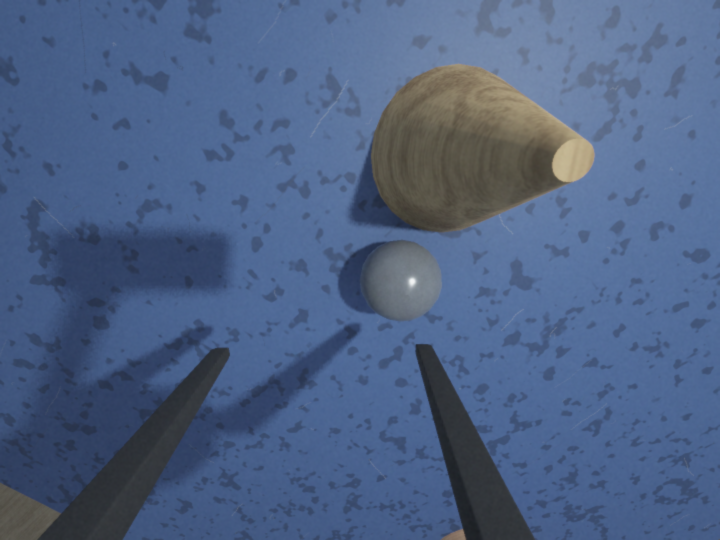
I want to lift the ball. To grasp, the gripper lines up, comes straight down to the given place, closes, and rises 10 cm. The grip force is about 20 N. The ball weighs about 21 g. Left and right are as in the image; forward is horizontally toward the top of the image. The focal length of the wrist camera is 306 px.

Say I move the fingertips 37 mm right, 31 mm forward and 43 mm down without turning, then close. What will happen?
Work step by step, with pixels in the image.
Open fingertips: (324, 248) and (476, 245)
Their height above the table: 14 mm
Way in: clear.
The fingers overlap it by 22 mm from their tips.
They meet a corner or a slope.
That's too steep for friction to hold.
Answer: It slips out as the fingers close.

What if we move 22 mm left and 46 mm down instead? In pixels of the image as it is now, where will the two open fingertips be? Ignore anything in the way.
(222, 301) and (361, 298)

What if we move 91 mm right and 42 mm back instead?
(438, 426) and (603, 423)

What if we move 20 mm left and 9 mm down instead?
(191, 339) and (366, 336)

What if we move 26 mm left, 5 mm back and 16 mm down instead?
(187, 340) and (352, 337)

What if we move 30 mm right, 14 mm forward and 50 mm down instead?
(316, 274) and (455, 272)

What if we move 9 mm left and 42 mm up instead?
(141, 440) and (410, 435)

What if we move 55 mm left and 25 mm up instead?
(36, 397) and (264, 393)

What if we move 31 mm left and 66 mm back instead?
(186, 464) and (343, 461)
